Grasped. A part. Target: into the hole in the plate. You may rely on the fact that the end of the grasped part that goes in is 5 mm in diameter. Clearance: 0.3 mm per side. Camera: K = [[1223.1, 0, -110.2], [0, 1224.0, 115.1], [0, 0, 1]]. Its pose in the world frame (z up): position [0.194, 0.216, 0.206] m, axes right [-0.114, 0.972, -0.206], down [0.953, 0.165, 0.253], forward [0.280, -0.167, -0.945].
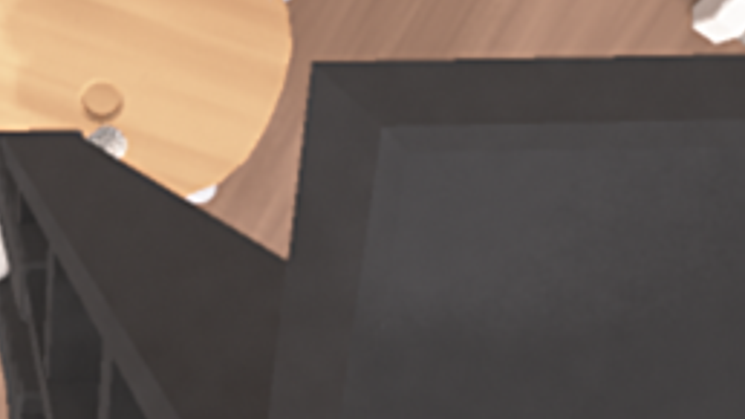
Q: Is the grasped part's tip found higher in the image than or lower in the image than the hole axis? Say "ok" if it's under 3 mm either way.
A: ok
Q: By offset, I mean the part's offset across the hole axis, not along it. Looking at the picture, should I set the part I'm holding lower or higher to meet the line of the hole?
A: higher
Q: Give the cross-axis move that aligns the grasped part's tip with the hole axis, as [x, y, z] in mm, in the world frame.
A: [-1.0, -2.1, 0.0]
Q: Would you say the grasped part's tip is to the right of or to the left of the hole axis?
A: right
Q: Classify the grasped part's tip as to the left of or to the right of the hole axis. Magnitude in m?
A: 0.0020 m right
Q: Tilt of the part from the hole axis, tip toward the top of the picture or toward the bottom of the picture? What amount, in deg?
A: Can't tell exactly from this view: somewhere between 37° up and 32° down. I'd look again from closer, or from another side.
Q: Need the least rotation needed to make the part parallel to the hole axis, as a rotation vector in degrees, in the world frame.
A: [-20, -8, 0]
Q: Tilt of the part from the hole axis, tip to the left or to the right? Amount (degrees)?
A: Unclear from this view: probably between 33° left and 33° right. I'd look again from closer, or from another side.
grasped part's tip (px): (109, 141)
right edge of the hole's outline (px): (119, 102)
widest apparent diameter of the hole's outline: 38 px
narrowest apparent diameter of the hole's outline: 36 px
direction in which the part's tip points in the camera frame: [0.53, -0.31, 0.79]
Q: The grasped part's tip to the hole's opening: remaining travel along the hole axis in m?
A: Unclear from nearly end-on: roughly 0.0000 to 0.0200 m. A side view would settle it.
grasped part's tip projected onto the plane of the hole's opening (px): (114, 110)
